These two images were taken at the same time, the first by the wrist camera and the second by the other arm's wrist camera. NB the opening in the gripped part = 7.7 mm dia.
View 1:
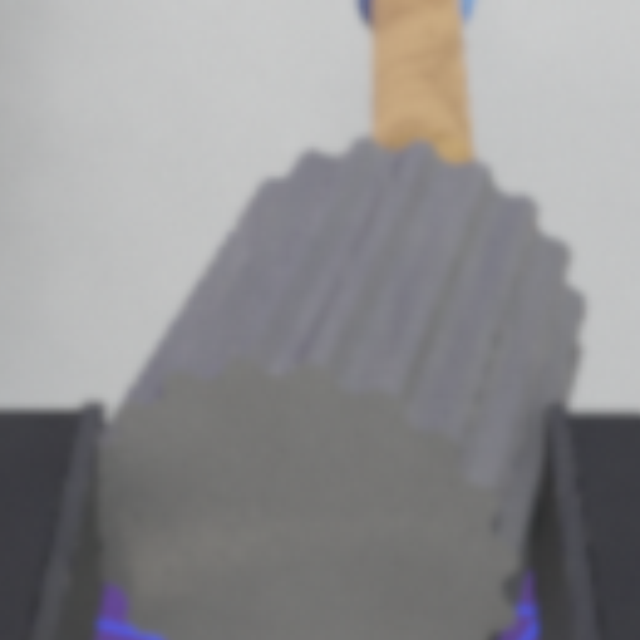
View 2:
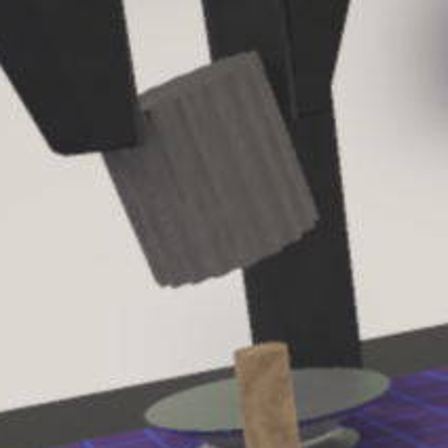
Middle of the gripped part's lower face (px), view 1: x=404, y=300
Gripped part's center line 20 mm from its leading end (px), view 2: x=178, y=103
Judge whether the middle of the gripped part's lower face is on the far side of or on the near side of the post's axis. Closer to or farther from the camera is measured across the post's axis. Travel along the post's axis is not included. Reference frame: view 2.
Near side
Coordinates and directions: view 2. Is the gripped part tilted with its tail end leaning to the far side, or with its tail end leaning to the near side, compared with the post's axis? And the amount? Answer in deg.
Near side, 8 deg
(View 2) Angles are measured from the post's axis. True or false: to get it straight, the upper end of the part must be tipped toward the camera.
False
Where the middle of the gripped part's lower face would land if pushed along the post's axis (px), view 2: x=250, y=351
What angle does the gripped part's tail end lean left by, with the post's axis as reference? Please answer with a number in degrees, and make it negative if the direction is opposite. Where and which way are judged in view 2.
+14
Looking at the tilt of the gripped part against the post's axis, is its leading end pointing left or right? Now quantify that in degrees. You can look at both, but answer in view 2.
Right, 14 deg
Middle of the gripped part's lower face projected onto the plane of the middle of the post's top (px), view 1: x=401, y=173
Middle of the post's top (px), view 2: x=259, y=349
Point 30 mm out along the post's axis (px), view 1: x=438, y=492
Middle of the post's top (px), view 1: x=423, y=173
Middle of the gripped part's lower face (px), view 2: x=236, y=248
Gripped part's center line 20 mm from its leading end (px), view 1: x=307, y=522
